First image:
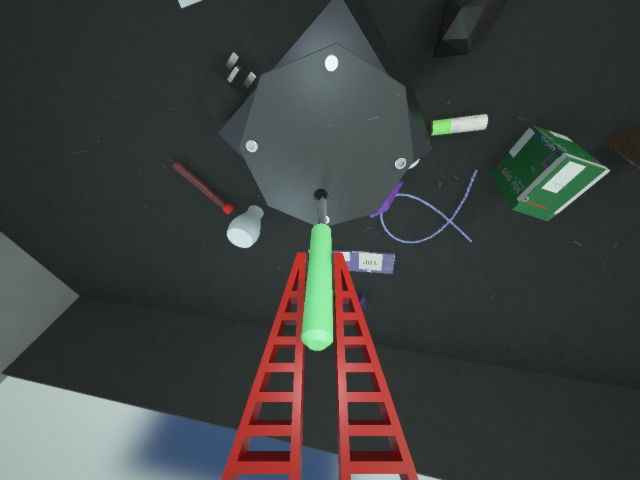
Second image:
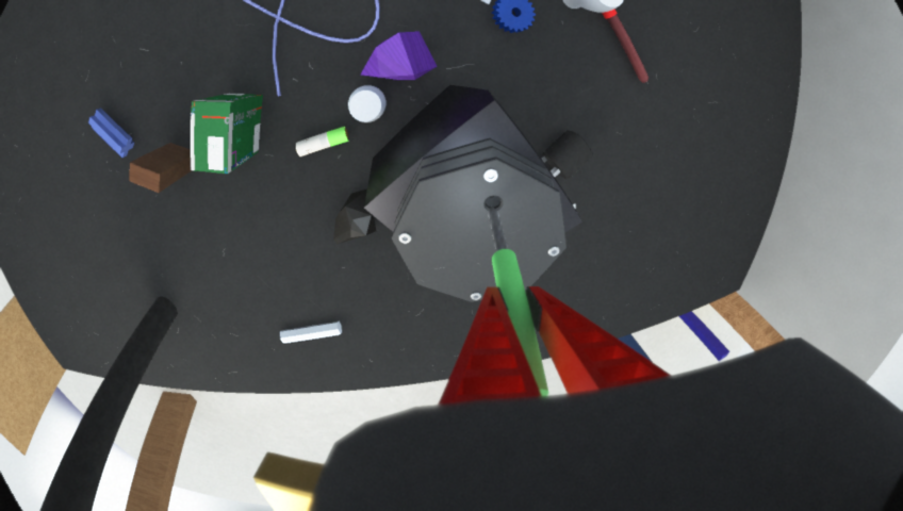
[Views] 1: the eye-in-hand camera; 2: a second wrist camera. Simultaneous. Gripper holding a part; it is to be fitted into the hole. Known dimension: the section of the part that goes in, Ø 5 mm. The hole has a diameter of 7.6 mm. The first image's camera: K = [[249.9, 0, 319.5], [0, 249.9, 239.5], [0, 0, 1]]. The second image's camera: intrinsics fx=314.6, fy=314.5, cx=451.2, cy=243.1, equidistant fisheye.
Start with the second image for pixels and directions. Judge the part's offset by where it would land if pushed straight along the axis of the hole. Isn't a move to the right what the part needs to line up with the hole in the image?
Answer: Yes

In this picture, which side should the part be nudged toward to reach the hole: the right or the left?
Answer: It should be nudged toward the right.
